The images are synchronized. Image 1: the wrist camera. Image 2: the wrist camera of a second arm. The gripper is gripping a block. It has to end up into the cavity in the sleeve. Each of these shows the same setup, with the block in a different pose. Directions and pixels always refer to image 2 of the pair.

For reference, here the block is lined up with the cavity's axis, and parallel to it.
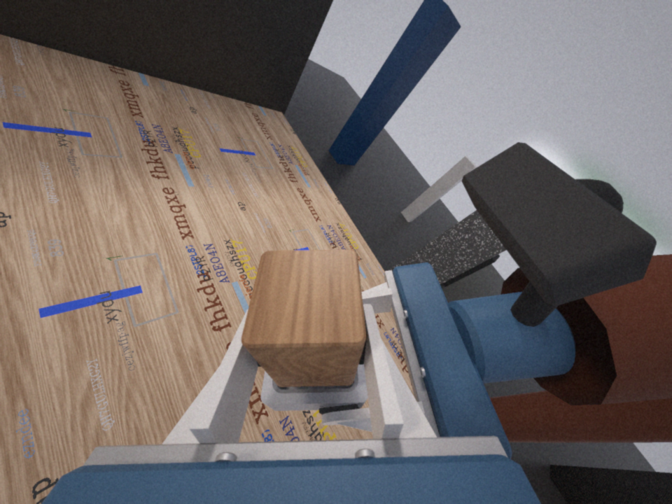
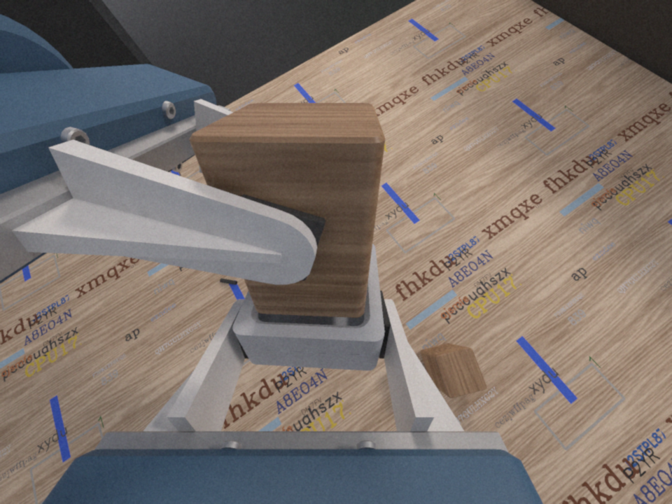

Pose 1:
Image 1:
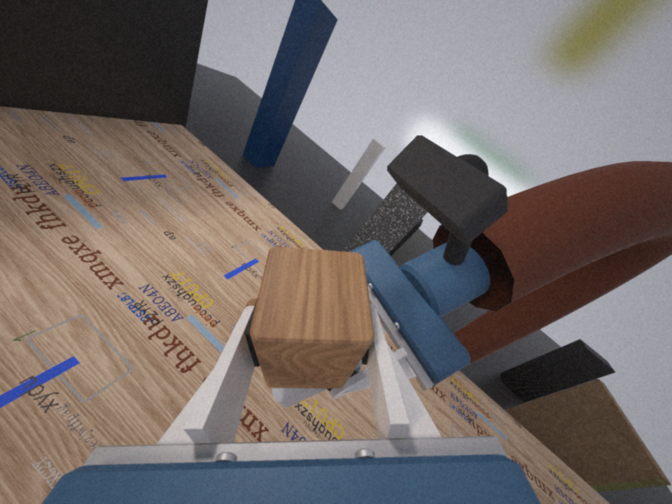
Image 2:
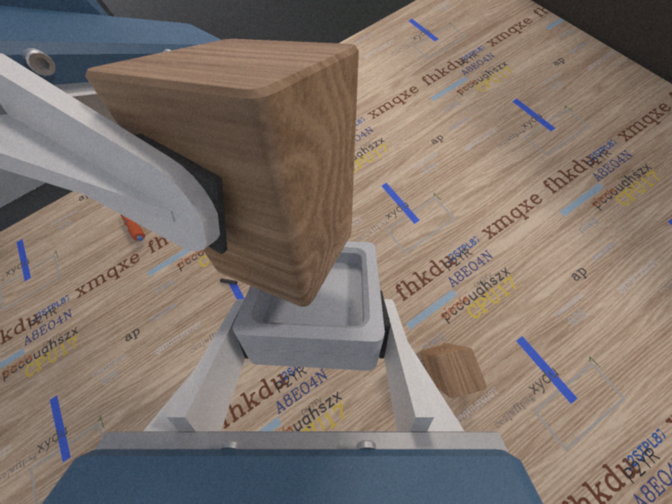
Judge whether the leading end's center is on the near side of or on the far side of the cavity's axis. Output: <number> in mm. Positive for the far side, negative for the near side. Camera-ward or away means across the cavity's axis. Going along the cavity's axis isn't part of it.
4.6

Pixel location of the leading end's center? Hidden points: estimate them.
(288, 249)

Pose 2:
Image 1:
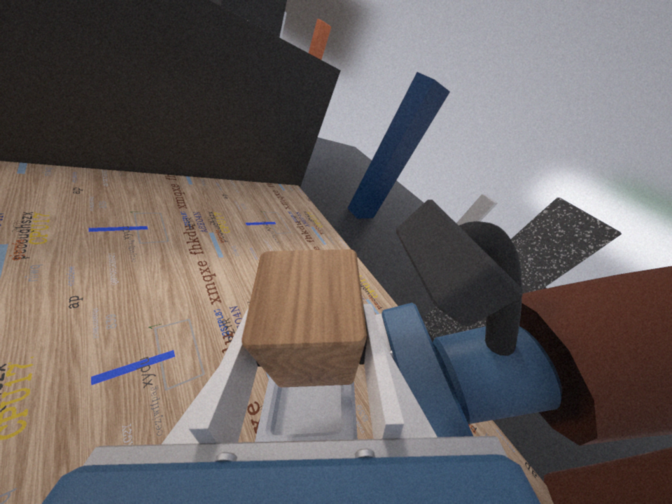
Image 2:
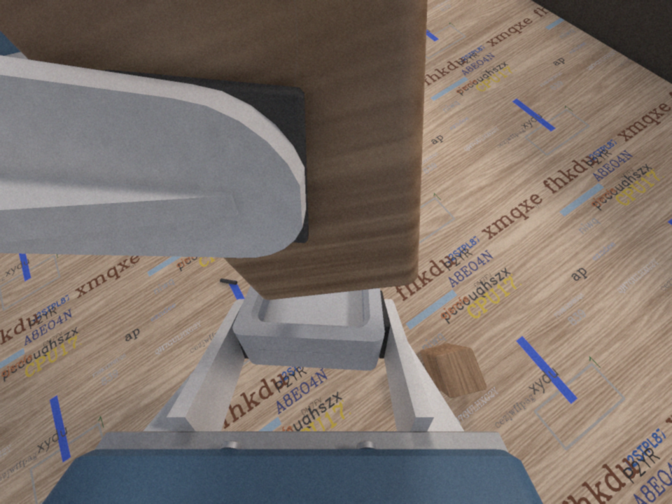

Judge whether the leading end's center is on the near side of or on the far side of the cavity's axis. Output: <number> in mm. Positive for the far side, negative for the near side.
-13.1

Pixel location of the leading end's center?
(336, 235)

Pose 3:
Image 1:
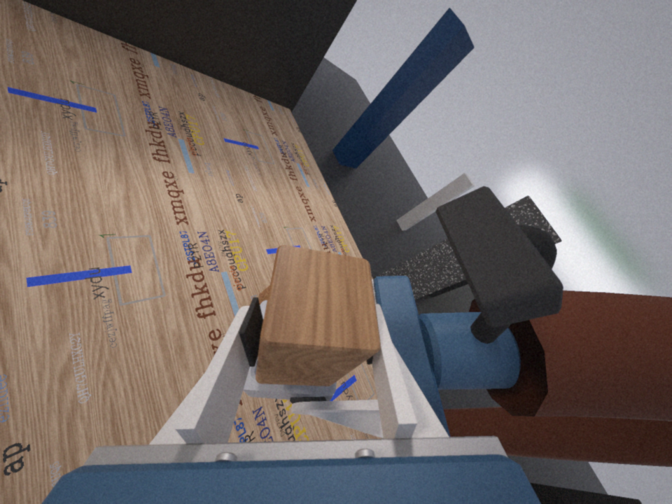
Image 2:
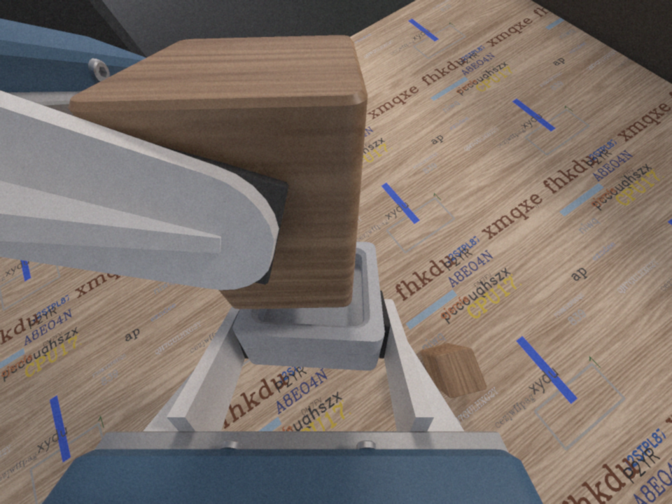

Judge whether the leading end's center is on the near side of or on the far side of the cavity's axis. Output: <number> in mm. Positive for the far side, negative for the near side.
-2.2

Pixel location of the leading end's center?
(296, 259)

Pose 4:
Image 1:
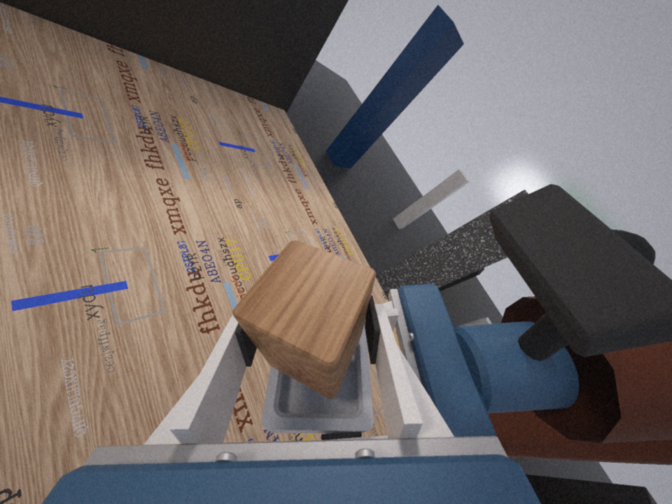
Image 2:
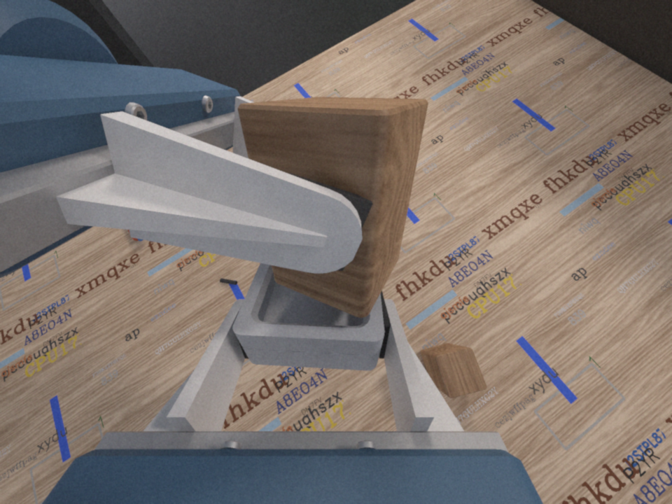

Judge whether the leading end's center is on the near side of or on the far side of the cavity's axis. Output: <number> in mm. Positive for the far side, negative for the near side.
1.3

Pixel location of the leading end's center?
(340, 268)
